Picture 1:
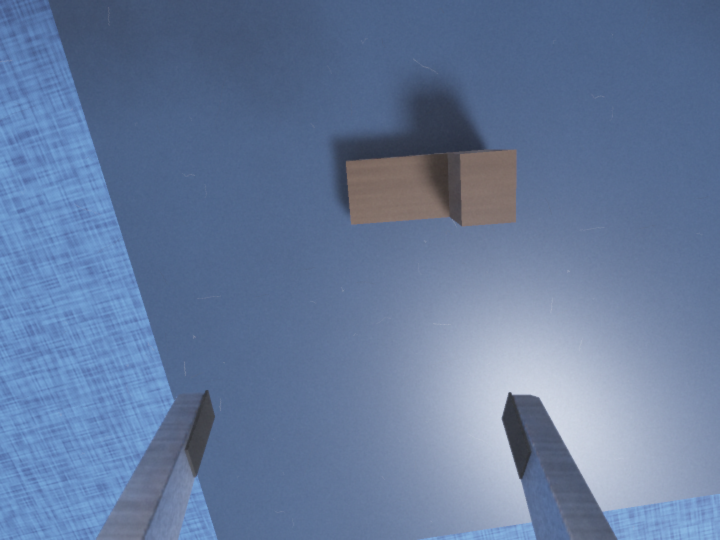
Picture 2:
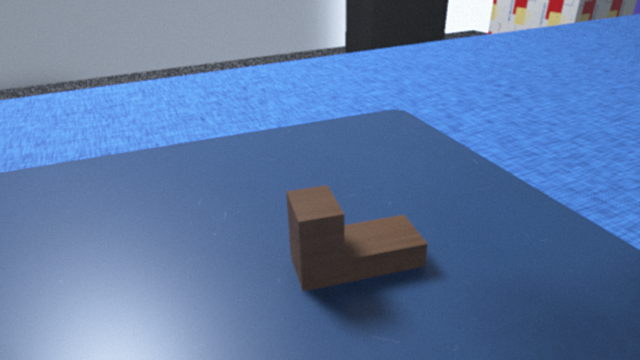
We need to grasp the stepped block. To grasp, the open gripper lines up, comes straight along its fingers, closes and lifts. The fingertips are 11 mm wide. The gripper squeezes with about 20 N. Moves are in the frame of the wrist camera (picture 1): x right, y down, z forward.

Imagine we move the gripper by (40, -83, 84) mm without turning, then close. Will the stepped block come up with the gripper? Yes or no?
Yes
